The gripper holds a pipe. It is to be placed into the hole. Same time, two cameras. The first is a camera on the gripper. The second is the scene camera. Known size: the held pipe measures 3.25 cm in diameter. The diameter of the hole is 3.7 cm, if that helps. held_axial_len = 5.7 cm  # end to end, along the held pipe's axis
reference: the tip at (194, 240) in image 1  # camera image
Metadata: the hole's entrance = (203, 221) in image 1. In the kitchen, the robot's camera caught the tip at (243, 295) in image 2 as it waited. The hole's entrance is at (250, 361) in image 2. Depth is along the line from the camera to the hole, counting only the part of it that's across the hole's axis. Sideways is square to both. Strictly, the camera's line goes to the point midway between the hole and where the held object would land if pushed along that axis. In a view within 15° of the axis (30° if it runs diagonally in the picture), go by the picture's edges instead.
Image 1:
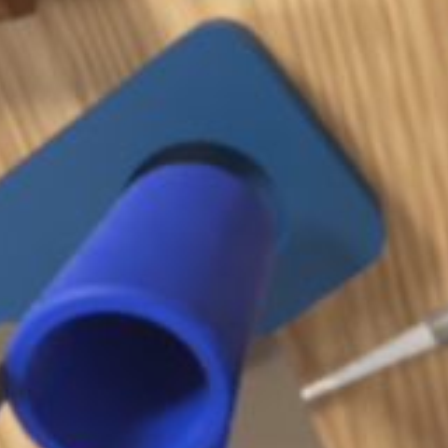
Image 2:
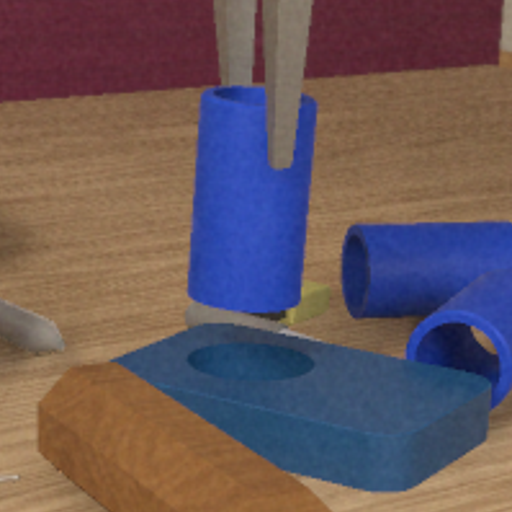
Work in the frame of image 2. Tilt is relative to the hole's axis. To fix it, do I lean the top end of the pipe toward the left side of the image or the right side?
Left side

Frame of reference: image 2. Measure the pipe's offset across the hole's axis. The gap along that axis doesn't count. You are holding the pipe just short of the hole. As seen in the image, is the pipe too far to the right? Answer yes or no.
No

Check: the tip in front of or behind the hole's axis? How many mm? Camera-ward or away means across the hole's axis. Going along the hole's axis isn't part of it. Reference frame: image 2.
behind, 0.1 mm

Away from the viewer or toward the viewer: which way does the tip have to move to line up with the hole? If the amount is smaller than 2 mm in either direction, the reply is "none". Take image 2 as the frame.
none

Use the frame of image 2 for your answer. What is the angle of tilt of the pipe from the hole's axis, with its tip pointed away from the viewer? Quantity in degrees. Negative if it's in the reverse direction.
1

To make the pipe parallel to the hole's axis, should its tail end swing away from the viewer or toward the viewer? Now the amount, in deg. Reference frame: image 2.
away, 1°
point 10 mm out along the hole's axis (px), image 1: (196, 236)
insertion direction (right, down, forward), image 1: [-0.05, -0.36, 0.93]
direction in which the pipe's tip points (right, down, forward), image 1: [-0.02, -0.39, 0.92]
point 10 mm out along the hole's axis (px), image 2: (252, 327)
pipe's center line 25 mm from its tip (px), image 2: (250, 210)
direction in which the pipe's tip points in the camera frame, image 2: [-0.07, 0.95, 0.30]
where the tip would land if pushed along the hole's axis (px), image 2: (241, 360)
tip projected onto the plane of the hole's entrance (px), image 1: (208, 210)
